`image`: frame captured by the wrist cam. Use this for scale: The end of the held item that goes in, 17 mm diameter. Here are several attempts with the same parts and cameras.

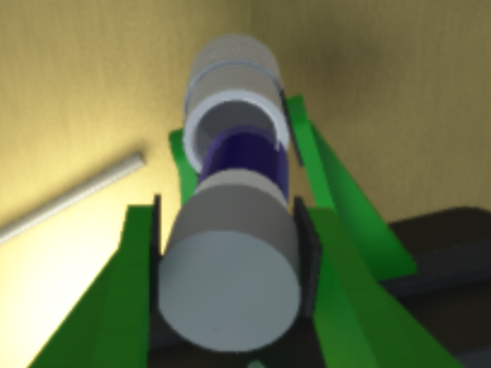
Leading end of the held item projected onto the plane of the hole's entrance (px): [244, 133]

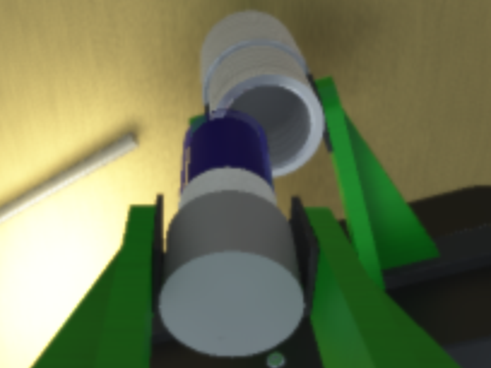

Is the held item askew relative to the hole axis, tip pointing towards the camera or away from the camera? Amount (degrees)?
Towards, 5°
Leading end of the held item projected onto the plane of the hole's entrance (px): [222, 128]

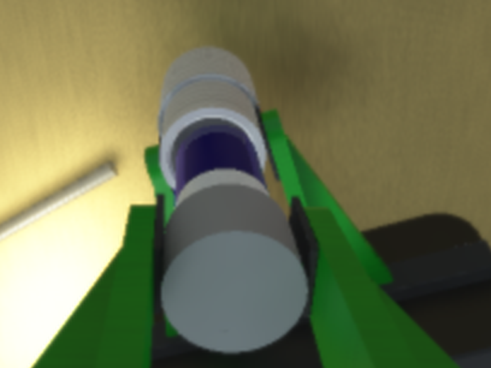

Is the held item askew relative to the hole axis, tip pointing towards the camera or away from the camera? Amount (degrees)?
0°
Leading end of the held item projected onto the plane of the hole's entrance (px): [214, 138]

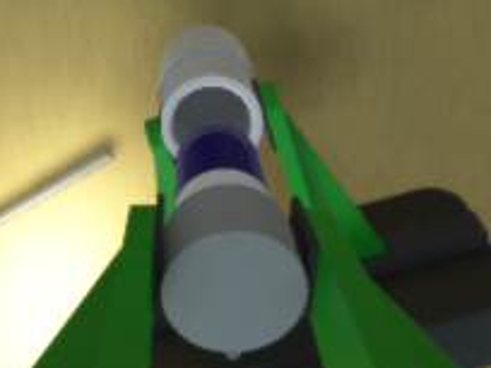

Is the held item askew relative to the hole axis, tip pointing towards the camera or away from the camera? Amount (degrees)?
0°
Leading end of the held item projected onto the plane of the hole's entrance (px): [211, 125]

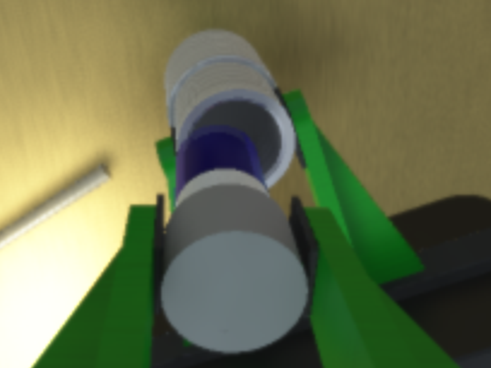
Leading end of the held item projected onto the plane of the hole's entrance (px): [216, 160]

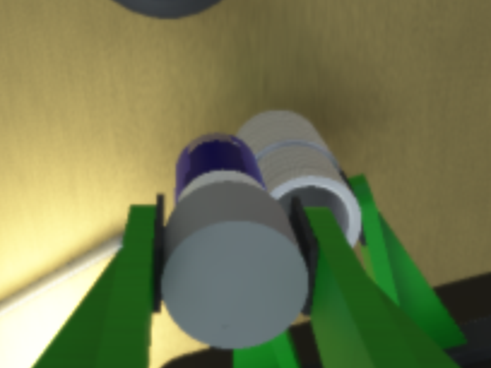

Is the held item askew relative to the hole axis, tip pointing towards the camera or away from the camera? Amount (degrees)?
0°
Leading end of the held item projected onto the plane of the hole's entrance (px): [214, 158]

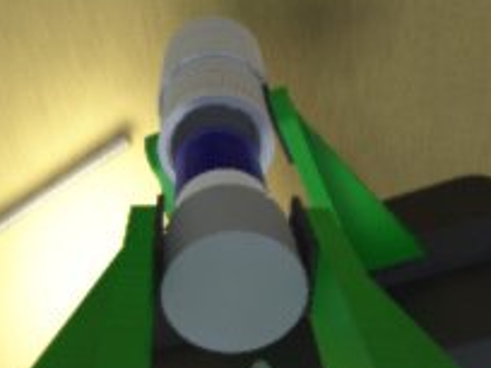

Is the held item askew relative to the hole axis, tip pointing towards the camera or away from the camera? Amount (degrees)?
Away, 5°
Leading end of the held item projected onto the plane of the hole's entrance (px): [216, 156]

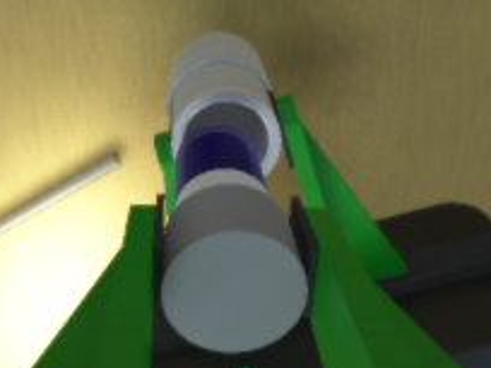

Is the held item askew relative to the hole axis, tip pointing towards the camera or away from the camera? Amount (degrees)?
0°
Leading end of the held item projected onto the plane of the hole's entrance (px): [214, 143]
